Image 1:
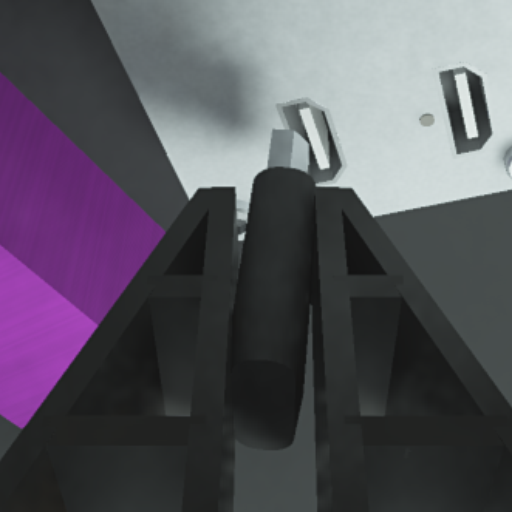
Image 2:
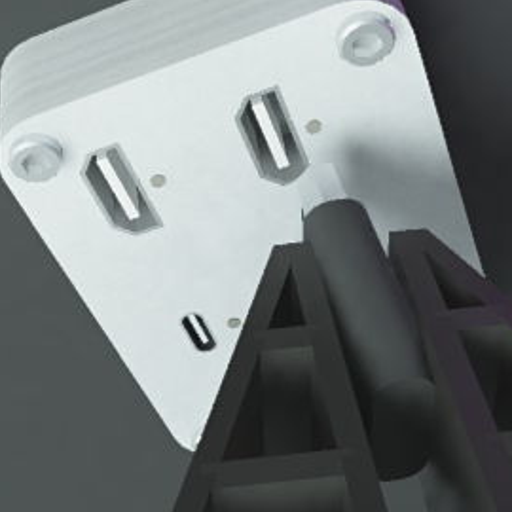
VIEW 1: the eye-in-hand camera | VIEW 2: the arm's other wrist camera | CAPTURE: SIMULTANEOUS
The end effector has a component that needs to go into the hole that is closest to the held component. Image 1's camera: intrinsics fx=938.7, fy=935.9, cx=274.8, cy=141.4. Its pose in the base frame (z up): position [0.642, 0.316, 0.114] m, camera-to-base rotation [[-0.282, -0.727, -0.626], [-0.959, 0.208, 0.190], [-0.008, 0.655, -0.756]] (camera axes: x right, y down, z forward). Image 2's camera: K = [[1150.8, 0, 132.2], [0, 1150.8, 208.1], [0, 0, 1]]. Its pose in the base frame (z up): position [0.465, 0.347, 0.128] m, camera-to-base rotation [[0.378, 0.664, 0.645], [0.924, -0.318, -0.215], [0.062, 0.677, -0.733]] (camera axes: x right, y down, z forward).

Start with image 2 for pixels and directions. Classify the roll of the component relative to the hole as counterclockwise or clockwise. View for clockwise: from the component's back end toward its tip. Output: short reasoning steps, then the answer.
Across its tip, its midline runs from (294, 211) to (330, 205)
Matched to the hole, that would run from (295, 215) to (329, 201)
So it's rolled about 16° clockwise
Answer: clockwise
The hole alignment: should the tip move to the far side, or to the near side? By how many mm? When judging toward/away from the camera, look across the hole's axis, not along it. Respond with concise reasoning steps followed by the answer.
Image 2: tip at (312, 208), hole at (271, 140)
Image 1: tip at (290, 170), hole at (315, 143)
Let g be the gap along the axis, d the offset away from image 2's camera, and s the offset to the right in image 2
s ≈ 2.8 mm
In image 2 it looks 9.2 mm out along the axis: 0.65 g + 0.76 d - 0.01 s = 9.2
In image 1 it looks 3.3 mm out along the axis: 0.66 g - 0.75 d + 0.09 s = 3.3
Solving: g = 9.3 mm, d = 4.2 mm
Answer: near side, 4.2 mm
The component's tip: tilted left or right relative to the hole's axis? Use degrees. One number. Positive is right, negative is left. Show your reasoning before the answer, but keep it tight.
Tip at (312, 208)
30 mm back along its center line: (387, 398)
If it were straight, that would be at (364, 406)
The difference has a component of 25.0 px right
At about 9.89 px/mm, that's 25.0 / 9.89 = 2.5 mm
Its back end leans asin(2.5 / 30) = 5° that way, so its tip points left
Answer: -5
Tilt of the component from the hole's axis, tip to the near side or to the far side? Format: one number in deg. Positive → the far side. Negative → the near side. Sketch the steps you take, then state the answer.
Tip at (312, 208)
30 mm back along its center line: (387, 398)
If it were straight, that would be at (364, 406)
The difference has a component of 1.6 px to the near side
At about 5.83 px/mm, that's 1.6 / 5.83 = 0.3 mm
Its back end leans asin(0.3 / 30) = 1° that way, so its tip points to the far side
Answer: 1
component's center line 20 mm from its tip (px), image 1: (276, 294)
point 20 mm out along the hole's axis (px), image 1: (319, 251)
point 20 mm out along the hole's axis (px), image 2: (298, 252)
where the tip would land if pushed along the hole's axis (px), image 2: (299, 158)
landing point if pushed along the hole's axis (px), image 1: (290, 122)
